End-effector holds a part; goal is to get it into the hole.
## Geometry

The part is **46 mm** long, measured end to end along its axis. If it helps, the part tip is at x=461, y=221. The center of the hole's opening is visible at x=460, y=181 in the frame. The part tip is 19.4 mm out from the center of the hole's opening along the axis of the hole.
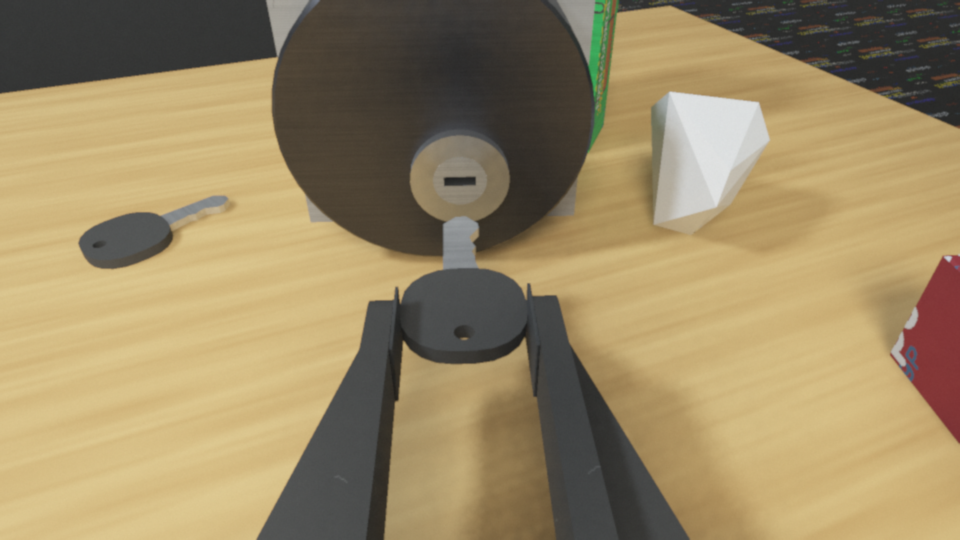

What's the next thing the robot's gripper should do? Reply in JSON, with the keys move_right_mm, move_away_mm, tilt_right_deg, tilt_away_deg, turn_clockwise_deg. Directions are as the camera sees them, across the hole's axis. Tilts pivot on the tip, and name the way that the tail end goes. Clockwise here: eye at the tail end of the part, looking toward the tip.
{"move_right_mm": 0.0, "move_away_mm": 0.0, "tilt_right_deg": 0, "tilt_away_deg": 0, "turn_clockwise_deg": 0}

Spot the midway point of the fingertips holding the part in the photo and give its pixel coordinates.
x=463, y=310

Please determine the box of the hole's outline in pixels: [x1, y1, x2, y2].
[443, 176, 476, 186]

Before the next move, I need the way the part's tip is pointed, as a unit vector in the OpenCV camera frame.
[-0.04, -0.61, 0.79]

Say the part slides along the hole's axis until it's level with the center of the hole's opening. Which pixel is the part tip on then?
x=460, y=181

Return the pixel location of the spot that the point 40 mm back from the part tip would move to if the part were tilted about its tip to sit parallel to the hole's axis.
x=464, y=334
